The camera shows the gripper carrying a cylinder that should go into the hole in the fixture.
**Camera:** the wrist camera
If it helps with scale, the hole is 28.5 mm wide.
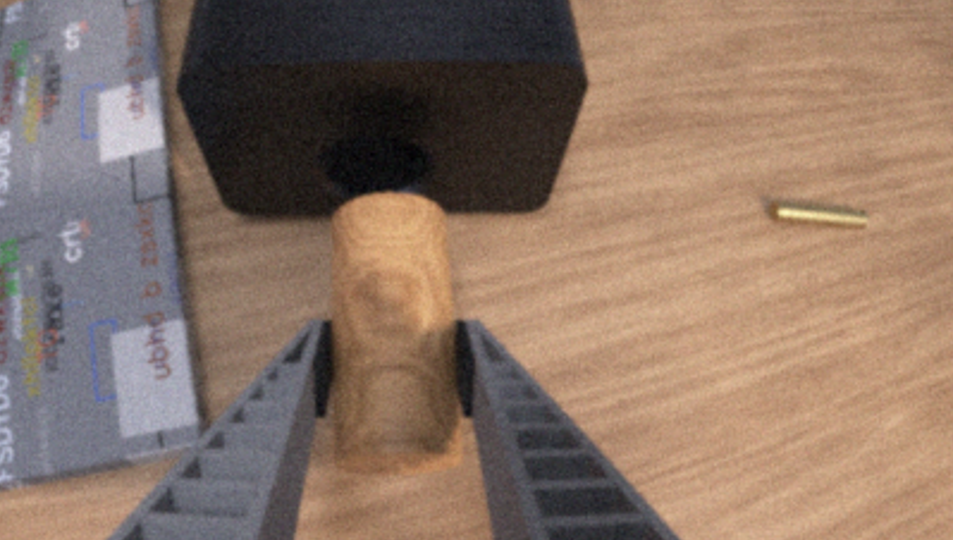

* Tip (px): (388, 222)
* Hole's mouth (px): (374, 171)
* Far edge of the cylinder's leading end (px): (387, 248)
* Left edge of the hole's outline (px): (320, 171)
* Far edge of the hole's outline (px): (375, 199)
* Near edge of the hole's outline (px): (374, 139)
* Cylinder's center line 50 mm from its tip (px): (396, 422)
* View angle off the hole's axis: 57°
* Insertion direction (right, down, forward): [0.01, -0.93, 0.36]
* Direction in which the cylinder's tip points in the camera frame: [-0.02, -0.93, 0.37]
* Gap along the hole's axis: 17.4 mm
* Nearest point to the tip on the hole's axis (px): (374, 229)
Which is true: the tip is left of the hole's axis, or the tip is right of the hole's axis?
Right
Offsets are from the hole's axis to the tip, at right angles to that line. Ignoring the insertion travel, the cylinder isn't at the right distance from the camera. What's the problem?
It's too close to the camera.
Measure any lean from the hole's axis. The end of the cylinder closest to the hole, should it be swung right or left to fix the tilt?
It should be swung right.
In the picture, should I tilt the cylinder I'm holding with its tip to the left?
No
